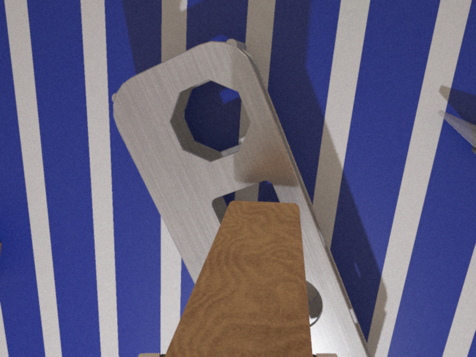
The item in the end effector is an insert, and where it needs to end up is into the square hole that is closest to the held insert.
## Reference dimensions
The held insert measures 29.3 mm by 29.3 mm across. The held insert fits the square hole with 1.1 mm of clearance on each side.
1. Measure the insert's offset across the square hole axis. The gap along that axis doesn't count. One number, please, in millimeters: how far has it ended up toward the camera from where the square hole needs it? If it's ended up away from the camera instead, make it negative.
+3.3 mm
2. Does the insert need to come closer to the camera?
No.
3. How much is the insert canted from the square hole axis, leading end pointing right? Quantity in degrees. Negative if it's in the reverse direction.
-1
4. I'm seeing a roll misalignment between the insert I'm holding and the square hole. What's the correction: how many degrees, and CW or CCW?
23° CCW
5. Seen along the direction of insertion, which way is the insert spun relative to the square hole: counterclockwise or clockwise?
It's spun clockwise.
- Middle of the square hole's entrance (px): (251, 218)
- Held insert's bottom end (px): (263, 234)
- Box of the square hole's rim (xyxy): [209, 178, 294, 256]
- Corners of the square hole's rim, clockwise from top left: (209, 200), (270, 178), (294, 237), (234, 256)
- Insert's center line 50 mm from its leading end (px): (253, 306)
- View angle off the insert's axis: 25 degrees
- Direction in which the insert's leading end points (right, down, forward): [0.13, -0.28, 0.95]
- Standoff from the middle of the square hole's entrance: 19.7 mm
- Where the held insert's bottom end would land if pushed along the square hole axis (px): (266, 216)
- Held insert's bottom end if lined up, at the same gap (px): (246, 237)
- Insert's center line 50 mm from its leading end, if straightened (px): (248, 307)
